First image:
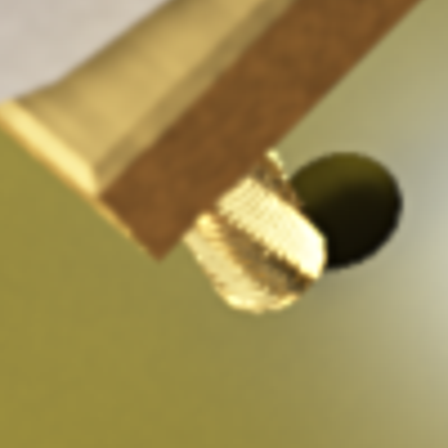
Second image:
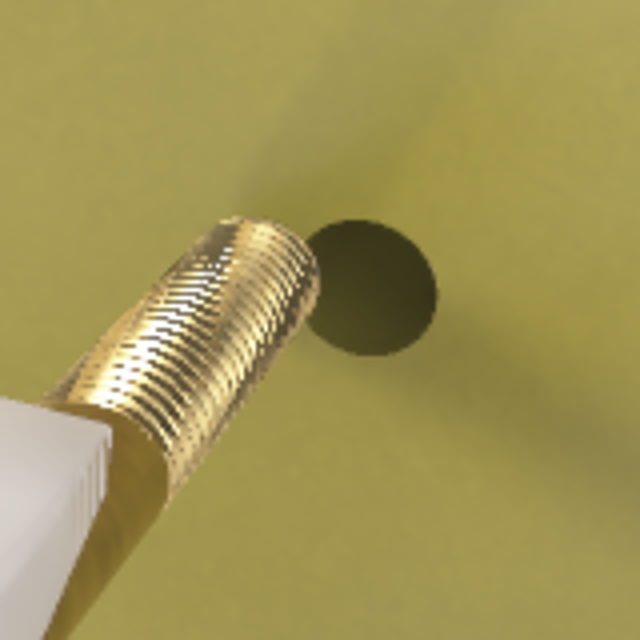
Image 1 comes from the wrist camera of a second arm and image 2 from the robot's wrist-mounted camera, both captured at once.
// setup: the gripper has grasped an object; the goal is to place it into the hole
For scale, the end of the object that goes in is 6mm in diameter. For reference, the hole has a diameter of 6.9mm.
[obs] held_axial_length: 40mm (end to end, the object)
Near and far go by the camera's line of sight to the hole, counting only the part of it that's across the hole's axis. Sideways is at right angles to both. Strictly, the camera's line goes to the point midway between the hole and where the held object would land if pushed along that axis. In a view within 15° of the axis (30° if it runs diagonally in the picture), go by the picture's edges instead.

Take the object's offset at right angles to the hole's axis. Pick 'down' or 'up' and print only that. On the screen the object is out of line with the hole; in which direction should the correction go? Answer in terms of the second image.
down

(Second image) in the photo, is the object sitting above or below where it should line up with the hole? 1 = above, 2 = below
1

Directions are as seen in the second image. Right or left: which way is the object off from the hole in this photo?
It's off to the left.

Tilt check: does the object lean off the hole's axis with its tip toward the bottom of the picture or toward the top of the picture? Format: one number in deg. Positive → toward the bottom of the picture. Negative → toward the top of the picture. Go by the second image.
-4.1

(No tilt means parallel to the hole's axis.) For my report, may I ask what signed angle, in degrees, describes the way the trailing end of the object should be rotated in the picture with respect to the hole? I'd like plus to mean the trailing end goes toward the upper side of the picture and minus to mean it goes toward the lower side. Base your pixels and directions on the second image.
+4.1°

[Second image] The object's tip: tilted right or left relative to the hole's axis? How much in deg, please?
1.4° left

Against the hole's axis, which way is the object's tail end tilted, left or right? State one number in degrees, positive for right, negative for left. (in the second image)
1.4
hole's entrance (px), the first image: [337, 210]
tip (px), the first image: [266, 260]
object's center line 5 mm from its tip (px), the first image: [243, 220]
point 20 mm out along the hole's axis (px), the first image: [214, 36]
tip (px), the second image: [258, 273]
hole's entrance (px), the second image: [364, 289]
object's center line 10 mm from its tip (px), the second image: [186, 358]
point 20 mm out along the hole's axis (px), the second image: [212, 447]
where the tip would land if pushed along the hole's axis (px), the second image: [268, 264]
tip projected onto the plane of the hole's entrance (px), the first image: [274, 271]
